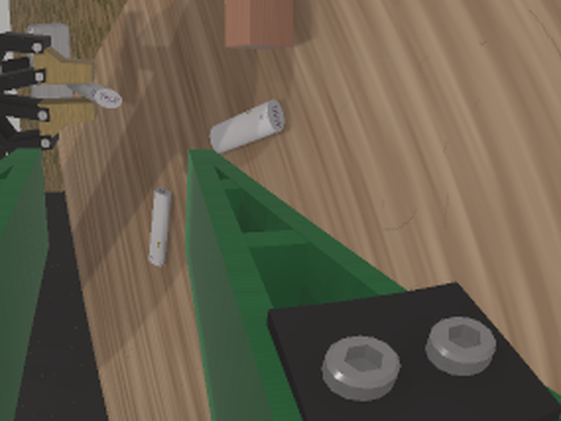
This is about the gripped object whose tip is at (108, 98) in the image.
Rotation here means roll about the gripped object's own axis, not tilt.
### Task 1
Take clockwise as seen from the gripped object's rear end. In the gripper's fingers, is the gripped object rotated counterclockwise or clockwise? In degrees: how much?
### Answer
24.1° counterclockwise
